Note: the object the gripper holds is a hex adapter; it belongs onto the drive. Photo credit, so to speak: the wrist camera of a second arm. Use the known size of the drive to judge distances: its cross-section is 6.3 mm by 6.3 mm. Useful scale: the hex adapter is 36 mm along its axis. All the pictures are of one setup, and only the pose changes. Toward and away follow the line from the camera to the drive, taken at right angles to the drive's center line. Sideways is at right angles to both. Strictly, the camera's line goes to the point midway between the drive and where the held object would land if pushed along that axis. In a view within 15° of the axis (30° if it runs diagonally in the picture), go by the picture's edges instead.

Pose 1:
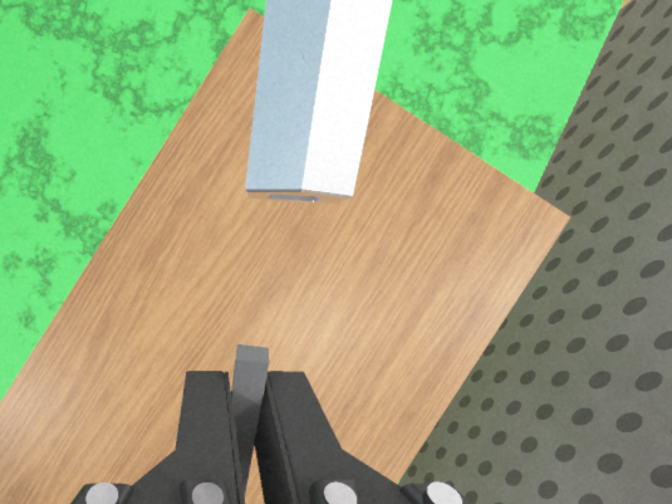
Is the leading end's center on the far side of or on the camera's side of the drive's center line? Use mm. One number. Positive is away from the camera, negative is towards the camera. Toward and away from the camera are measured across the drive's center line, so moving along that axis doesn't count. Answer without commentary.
-8.5

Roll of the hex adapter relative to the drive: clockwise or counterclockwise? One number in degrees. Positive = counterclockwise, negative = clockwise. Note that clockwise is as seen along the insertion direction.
0

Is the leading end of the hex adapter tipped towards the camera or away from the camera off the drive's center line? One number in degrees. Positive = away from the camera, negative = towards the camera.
-13

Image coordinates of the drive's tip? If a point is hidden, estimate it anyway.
(252, 353)

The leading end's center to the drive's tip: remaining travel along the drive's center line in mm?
29.1 mm

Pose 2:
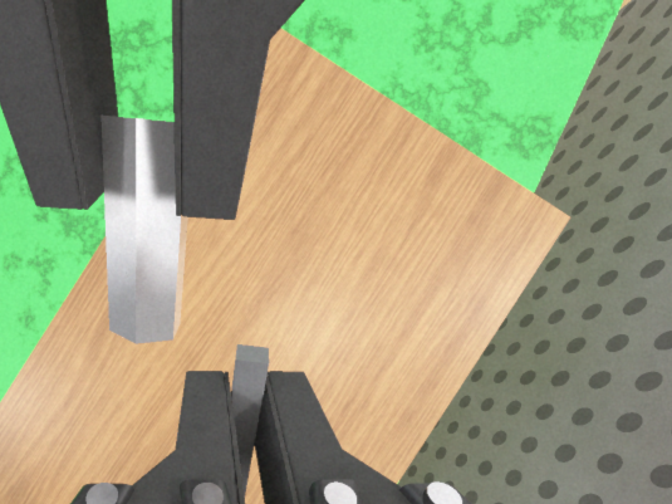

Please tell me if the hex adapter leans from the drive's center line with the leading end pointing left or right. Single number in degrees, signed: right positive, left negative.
-2

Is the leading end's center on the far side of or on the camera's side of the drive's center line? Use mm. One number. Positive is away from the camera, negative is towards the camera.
+6.4

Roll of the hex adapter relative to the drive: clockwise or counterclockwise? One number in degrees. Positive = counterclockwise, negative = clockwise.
0

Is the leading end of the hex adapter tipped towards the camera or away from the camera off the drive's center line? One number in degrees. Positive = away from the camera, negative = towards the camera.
0

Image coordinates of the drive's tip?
(252, 353)

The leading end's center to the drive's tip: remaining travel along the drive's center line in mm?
1.0 mm

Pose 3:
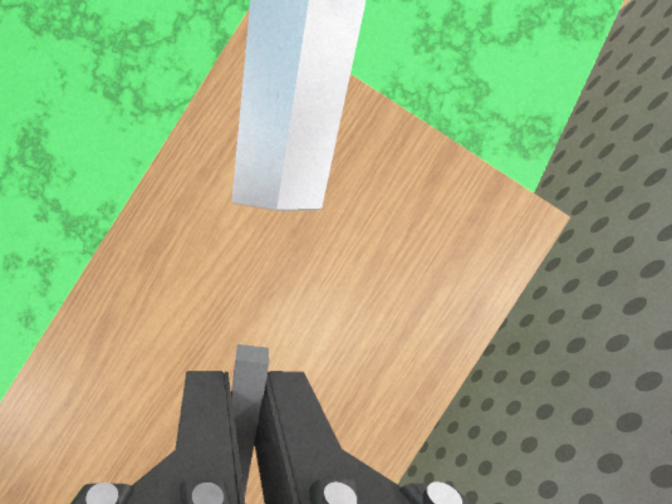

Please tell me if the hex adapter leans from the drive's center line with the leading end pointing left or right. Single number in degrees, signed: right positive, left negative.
0

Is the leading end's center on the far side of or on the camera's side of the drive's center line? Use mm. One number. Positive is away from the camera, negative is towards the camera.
0.0

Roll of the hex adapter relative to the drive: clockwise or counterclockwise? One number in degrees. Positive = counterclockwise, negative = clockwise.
0

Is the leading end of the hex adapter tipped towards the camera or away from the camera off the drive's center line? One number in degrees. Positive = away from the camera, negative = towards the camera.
0

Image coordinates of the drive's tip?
(252, 353)

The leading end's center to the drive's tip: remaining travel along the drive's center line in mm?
27.1 mm

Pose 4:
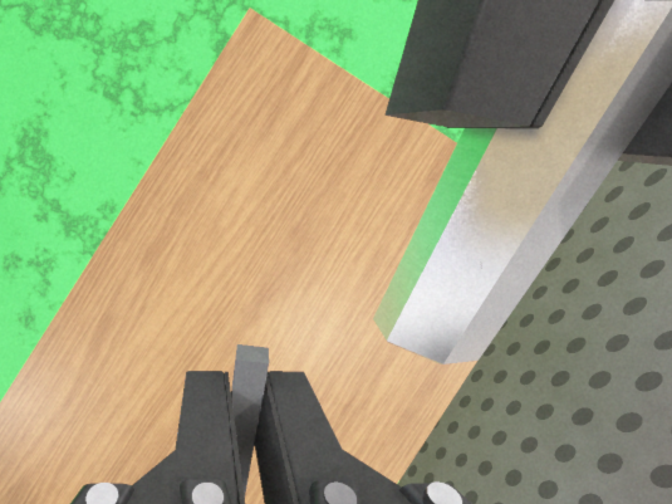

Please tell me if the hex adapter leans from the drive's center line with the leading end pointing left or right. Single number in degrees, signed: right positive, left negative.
-7

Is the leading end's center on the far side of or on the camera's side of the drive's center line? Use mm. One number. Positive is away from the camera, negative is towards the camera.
-3.2

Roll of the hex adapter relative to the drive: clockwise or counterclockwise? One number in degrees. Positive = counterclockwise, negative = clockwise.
+1

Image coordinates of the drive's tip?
(252, 353)

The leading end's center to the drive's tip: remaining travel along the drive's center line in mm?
10.8 mm

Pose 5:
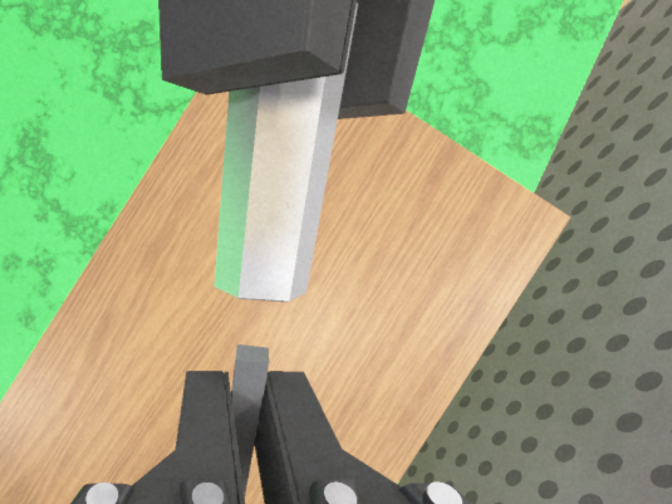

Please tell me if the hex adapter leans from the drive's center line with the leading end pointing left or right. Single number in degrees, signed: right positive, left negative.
+1

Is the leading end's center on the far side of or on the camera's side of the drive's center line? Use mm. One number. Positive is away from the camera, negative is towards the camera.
-4.3

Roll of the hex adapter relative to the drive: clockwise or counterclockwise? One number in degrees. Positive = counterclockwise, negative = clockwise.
+34

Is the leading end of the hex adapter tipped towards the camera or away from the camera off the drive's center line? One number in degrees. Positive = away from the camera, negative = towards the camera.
-8

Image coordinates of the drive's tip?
(252, 353)

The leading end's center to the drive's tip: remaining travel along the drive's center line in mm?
14.2 mm

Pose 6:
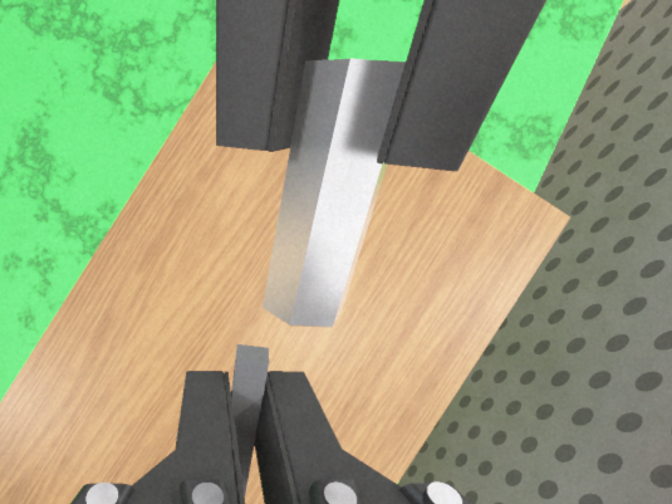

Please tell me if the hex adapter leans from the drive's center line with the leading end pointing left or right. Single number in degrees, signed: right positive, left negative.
-1

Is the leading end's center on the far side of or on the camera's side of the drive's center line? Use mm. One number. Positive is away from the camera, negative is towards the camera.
+4.8

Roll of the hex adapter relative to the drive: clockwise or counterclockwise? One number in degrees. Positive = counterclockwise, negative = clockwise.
-21

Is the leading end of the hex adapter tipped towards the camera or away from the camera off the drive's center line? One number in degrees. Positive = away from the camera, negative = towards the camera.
+3

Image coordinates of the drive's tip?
(252, 353)

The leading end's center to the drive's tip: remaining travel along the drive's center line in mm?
8.2 mm

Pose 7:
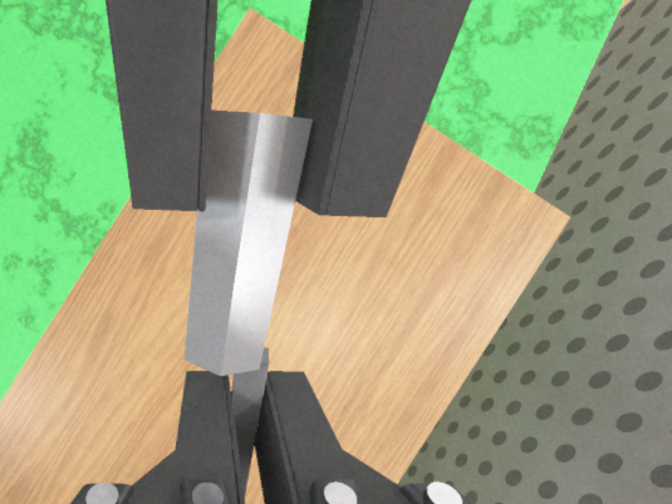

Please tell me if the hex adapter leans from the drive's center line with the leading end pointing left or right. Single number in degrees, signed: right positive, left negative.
-2

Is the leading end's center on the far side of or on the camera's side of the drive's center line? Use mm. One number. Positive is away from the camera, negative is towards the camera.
-5.3

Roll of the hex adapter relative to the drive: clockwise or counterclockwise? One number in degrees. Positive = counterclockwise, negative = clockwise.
+3

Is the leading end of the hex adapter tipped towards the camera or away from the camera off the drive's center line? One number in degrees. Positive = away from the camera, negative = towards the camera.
-1

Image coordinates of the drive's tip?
(252, 353)

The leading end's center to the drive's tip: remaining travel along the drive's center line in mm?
1.9 mm

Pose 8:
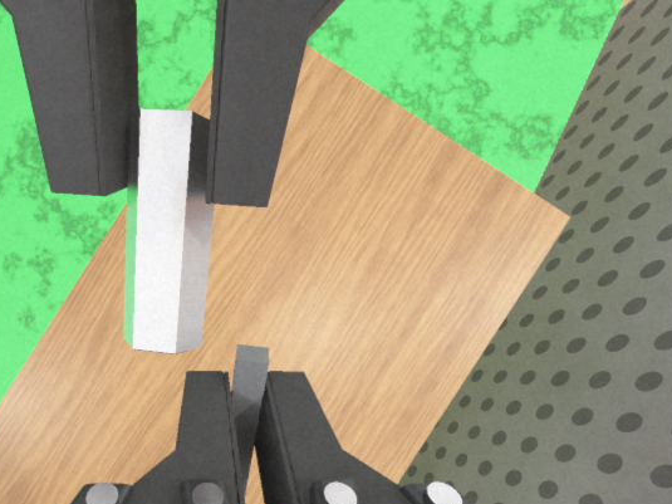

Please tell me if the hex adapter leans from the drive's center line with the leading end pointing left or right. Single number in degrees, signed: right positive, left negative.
-1

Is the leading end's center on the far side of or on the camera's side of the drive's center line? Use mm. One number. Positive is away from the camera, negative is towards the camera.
-1.8

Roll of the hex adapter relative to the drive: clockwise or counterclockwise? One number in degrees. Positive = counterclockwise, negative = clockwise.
-30

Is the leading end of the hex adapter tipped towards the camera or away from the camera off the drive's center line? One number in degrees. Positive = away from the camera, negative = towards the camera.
-14

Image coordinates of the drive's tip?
(252, 353)

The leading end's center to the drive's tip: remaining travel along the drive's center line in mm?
1.7 mm
